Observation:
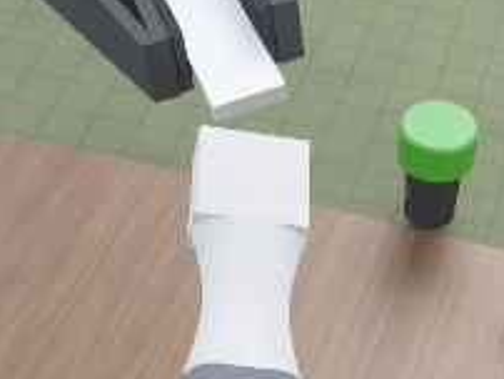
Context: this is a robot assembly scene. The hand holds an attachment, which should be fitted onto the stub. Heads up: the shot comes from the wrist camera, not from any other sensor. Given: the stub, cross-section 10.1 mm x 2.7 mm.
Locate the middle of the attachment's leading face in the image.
(251, 149)
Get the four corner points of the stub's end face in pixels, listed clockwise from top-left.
(213, 106), (285, 83), (287, 98), (216, 121)
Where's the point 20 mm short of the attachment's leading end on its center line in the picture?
(247, 271)
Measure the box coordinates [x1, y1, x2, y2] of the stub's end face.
[213, 83, 287, 121]
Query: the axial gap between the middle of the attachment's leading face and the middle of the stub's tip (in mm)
7.3
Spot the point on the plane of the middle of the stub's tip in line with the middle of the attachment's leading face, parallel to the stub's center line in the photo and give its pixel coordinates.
(233, 114)
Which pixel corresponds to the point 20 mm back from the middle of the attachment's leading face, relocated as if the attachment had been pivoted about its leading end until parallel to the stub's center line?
(306, 255)
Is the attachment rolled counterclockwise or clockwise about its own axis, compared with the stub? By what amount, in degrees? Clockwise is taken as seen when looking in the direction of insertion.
16.3° clockwise
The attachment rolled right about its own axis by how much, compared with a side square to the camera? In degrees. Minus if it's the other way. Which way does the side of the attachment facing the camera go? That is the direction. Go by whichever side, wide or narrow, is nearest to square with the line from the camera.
8.0
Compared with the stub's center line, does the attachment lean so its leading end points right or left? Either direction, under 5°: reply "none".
Right
